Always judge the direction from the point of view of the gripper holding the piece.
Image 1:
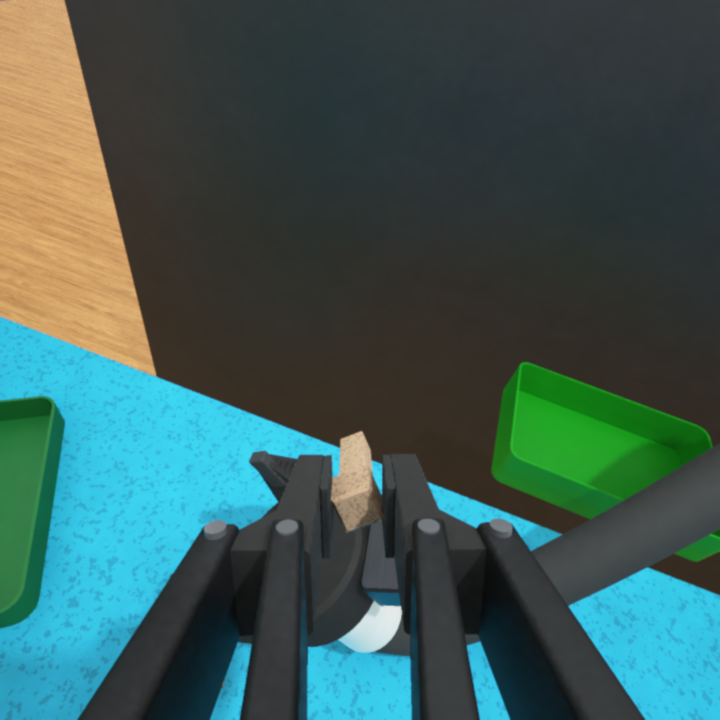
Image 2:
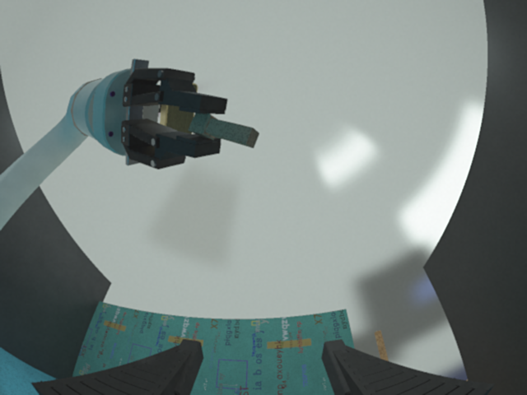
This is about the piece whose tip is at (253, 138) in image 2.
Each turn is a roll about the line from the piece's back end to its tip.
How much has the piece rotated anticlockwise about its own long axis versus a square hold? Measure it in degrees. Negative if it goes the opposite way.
+22
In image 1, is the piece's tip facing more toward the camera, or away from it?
away
